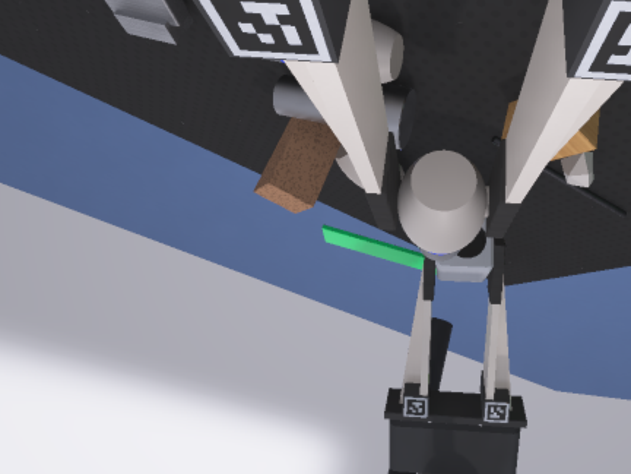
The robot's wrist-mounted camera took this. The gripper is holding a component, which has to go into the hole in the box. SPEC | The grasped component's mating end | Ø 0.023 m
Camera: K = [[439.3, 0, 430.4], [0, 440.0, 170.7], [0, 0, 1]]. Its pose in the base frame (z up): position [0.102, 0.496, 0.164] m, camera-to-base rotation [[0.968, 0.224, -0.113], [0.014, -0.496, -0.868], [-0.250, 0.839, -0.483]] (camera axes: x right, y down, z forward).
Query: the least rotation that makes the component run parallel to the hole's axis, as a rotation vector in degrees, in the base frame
[3, 0, 1]

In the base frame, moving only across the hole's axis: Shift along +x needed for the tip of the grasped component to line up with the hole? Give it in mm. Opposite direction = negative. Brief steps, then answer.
Move right ≈ 15.9 mm, along [0.97, 0.04, -0.25]
Move down in the image ≈ -10.7 mm, along [0.25, -0.15, 0.96]
x: 15.9 × 0.97 + -10.7 × 0.25 = 12.7 mm
So: 12.7

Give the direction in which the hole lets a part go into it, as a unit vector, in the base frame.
[0.00, -0.99, -0.15]

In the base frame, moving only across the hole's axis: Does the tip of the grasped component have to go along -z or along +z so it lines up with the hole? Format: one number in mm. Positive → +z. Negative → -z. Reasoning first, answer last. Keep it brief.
Move right ≈ 15.9 mm, along [0.97, 0.04, -0.25]
Move down in the image ≈ -10.7 mm, along [0.25, -0.15, 0.96]
z: 15.9 × -0.25 + -10.7 × 0.96 = -14.2 mm
So: -14.2

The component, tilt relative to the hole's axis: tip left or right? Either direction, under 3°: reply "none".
none

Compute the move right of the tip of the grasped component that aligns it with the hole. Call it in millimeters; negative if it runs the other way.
15.9

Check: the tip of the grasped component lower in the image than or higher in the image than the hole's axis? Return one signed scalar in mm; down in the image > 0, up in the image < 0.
10.7
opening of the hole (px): x=466, y=238
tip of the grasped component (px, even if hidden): x=439, y=238
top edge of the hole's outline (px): x=466, y=219
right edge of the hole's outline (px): x=486, y=238
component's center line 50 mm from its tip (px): x=442, y=203
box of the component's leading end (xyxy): [417, 216, 462, 260]
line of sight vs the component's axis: 15°
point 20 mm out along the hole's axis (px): x=468, y=230
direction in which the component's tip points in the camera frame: [0.00, 0.40, 0.92]
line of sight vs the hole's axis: 13°

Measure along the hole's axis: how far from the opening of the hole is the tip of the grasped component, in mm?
Hard to tell from nearly end-on: probably 33 to 61 mm. A look from the side would help.
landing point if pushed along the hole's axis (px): x=440, y=256
